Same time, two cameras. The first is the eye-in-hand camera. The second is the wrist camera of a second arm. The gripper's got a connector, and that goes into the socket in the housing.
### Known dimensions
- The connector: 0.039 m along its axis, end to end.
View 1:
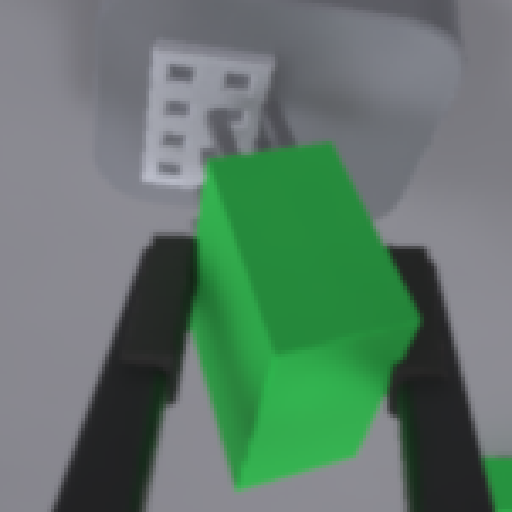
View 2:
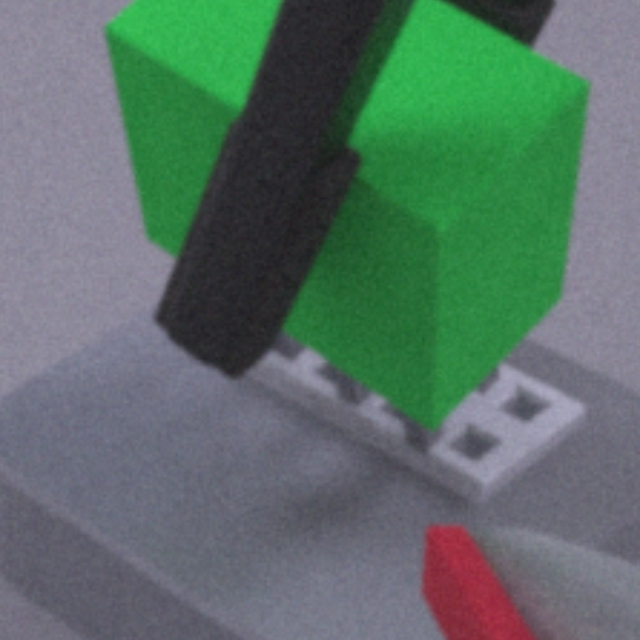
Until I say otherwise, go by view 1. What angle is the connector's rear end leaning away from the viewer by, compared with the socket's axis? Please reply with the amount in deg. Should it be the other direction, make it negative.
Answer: -7

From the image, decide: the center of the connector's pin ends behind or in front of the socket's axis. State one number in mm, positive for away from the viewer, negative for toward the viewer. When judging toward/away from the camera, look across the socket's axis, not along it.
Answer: 2.2

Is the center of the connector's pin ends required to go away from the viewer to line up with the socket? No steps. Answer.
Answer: no

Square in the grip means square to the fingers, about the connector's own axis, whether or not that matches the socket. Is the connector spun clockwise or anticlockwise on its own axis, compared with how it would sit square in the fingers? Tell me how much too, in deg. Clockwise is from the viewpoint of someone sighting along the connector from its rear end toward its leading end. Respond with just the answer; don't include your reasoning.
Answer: 8 deg clockwise

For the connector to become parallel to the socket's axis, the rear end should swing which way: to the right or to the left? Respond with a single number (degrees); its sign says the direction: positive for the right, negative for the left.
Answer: -20

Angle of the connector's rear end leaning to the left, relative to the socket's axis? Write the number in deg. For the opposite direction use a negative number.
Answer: -20
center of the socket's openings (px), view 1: (202, 130)
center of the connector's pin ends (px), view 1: (231, 167)
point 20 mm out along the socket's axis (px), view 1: (185, 248)
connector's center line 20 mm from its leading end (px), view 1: (272, 279)
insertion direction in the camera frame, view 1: [0.04, -0.73, 0.68]
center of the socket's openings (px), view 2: (394, 368)
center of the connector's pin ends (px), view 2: (350, 342)
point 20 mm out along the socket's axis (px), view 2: (421, 188)
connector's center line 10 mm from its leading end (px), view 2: (347, 279)
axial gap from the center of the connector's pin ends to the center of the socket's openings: 4.7 mm
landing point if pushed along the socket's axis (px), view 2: (345, 381)
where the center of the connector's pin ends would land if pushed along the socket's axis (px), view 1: (234, 142)
